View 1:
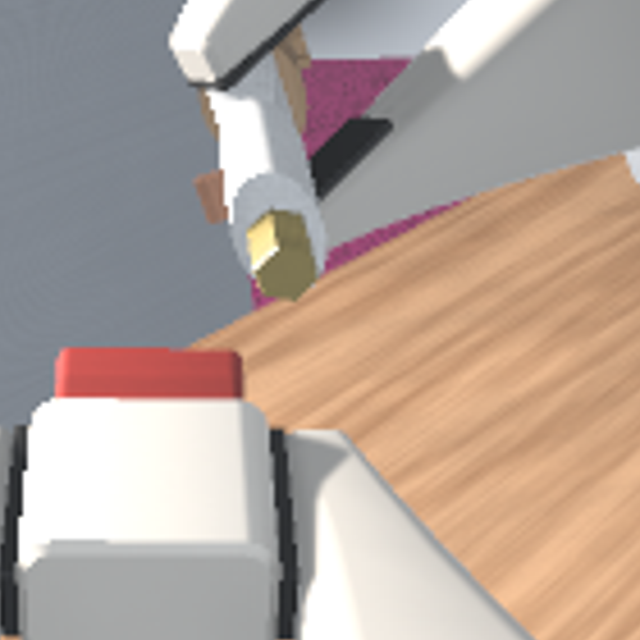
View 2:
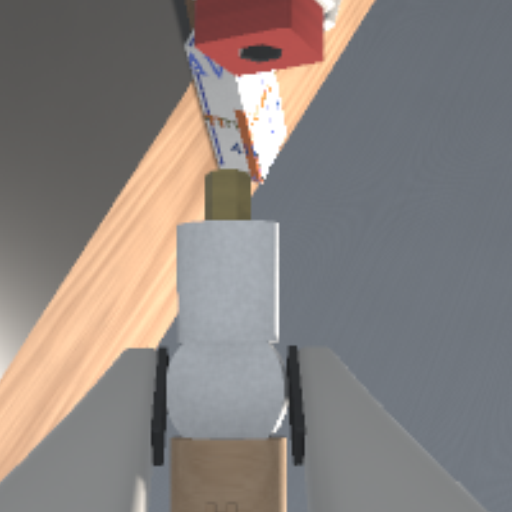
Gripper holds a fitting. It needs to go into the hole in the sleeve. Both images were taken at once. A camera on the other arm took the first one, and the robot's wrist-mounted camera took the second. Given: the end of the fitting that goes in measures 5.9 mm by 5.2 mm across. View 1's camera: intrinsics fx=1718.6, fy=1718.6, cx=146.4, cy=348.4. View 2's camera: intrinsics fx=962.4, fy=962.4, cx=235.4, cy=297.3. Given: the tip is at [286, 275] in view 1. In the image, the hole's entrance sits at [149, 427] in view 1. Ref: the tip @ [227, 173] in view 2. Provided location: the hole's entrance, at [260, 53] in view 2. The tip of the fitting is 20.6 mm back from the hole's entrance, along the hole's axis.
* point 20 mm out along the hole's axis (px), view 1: [150, 286]
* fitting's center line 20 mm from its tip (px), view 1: [265, 165]
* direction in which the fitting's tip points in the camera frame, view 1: [0.03, 0.56, -0.83]
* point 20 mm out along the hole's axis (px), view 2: [259, 189]
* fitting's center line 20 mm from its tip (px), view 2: [227, 328]
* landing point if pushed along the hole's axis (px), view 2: [228, 21]
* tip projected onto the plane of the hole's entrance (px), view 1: [302, 419]
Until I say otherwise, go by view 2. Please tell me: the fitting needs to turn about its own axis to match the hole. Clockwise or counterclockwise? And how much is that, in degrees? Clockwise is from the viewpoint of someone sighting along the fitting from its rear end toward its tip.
19° counterclockwise
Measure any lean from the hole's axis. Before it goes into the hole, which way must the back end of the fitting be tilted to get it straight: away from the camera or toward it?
The back end must be tilted 2° toward the camera.
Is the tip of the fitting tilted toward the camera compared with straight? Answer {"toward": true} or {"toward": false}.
{"toward": true}
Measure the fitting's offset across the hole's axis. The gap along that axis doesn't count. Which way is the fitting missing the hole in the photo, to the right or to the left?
It's missing it to the left.
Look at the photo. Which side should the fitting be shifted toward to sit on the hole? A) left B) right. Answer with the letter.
B
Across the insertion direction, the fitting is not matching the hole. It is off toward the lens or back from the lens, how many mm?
Toward the lens, 10.9 mm.
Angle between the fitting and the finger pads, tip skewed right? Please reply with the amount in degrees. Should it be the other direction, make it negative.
0
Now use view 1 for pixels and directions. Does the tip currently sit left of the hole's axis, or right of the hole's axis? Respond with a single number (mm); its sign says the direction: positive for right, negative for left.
11.7
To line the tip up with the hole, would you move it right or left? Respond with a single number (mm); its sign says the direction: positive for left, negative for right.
11.7
